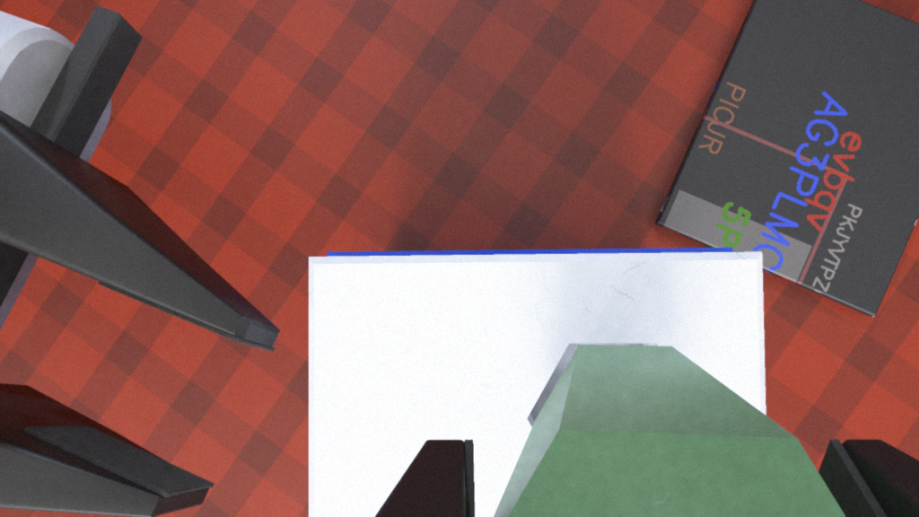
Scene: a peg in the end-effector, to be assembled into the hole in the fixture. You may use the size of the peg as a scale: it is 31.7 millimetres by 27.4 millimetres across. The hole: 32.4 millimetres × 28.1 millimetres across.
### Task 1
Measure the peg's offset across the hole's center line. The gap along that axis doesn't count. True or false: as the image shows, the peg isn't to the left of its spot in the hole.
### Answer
True

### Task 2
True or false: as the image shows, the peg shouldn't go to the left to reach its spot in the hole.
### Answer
False

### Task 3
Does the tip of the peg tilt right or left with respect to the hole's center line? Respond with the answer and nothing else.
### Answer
right

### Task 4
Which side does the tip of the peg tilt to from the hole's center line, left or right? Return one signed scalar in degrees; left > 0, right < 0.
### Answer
-7.4

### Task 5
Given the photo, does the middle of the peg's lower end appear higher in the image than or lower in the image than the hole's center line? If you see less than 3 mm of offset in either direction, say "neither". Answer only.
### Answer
neither

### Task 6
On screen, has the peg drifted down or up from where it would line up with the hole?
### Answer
Up
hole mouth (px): (613, 418)
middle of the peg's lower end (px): (625, 424)
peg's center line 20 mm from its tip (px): (631, 450)
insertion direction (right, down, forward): [0.06, 0.04, 1.00]
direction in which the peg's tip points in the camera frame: [0.18, 0.04, 0.98]
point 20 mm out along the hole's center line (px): (634, 443)

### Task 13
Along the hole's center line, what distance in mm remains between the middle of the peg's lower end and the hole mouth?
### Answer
Unclear from nearly end-on: roughly 6 to 21 mm. A look from the side would help.
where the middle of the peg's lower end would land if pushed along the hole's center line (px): (617, 415)
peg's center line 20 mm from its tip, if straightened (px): (650, 451)
